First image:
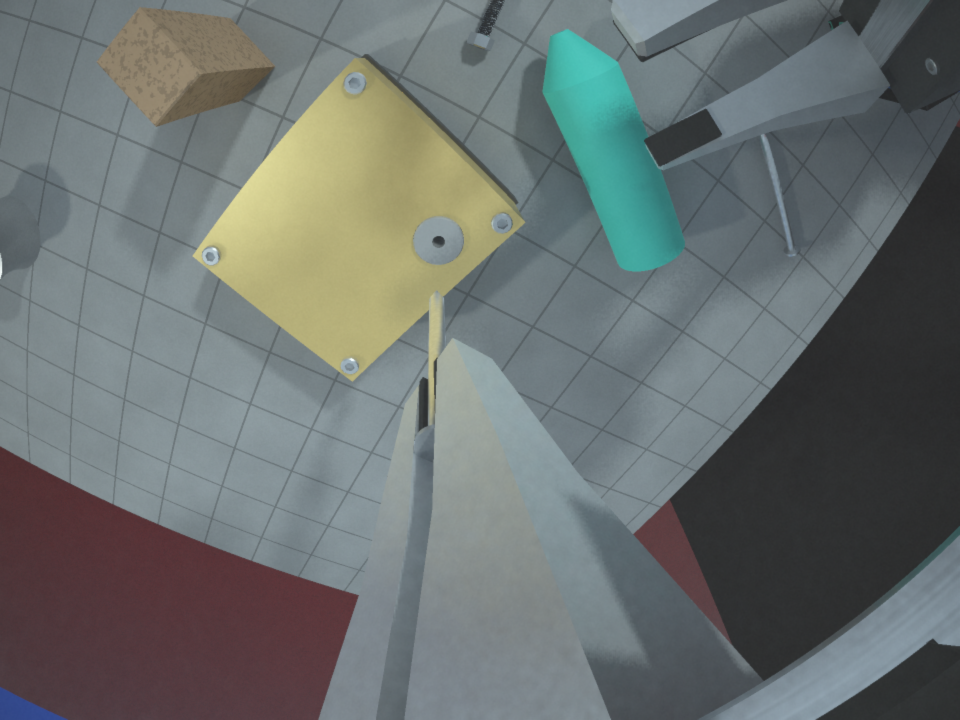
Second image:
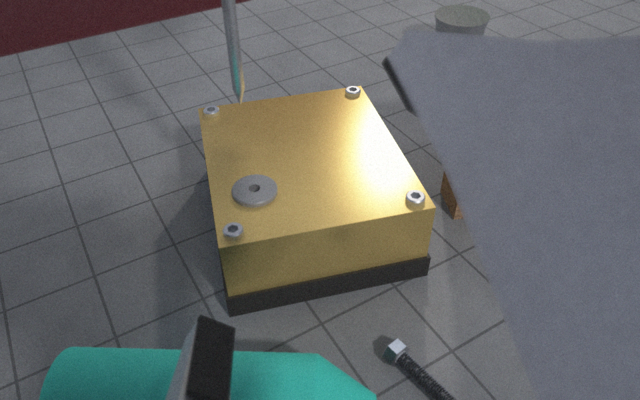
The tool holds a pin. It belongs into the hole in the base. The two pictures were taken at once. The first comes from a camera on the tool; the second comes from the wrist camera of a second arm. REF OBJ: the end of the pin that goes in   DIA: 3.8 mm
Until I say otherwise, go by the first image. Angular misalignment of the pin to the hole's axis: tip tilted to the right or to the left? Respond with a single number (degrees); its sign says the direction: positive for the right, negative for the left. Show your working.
Tip at (436, 291)
30 mm back along its center line: (437, 348)
If it were straight, that would be at (438, 349)
The difference has a component of 1.3 px to the left
At about 4.65 px/mm, that's 1.3 / 4.65 = 0.3 mm
Its tail end leans asin(0.3 / 30) = 1° that way, so its tip points to the right
So: 1

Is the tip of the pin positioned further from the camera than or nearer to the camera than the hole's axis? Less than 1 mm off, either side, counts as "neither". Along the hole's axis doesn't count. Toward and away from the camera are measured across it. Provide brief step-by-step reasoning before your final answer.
The first image: tip at (436, 291), hole at (438, 241)
The second image: tip at (240, 103), hole at (254, 188)
Let g be the gap along the axis, d the offset away from the first image's camera, and s the offset to the right in the first image
s ≈ -1.1 mm
In the first image it looks 13.0 mm out along the axis: 0.33 g + 0.94 d + 0.01 s = 13.0
In the second image it looks 26.8 mm out along the axis: 0.76 g + 0.4 d - 0.5 s = 26.8
Solving: g = 33.4 mm, d = 2.1 mm
So: Further
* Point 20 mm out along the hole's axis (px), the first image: (439, 264)
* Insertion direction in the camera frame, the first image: [-0.07, -0.53, 0.84]
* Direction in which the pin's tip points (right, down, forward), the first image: [-0.06, -0.53, 0.85]
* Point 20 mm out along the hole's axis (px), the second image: (248, 142)
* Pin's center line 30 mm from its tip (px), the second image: (229, 9)
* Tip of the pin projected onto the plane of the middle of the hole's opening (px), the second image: (250, 184)
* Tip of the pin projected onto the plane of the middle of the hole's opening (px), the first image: (435, 248)

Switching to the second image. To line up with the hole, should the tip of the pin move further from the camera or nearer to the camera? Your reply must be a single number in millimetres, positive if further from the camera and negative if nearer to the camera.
-2.3

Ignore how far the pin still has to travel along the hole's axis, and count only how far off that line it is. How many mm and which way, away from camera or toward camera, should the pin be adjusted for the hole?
2.3 mm toward the camera.
